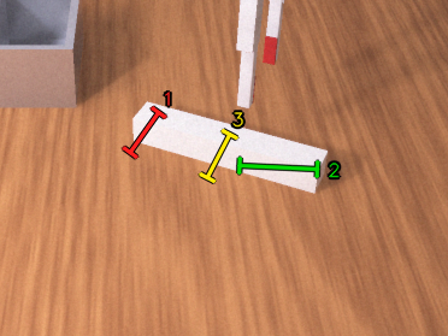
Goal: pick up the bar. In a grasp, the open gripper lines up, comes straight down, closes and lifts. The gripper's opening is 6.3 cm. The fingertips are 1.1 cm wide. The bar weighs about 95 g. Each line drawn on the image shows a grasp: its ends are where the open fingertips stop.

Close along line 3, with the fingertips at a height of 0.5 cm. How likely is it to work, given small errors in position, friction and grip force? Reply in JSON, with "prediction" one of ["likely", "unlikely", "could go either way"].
{"prediction": "likely"}
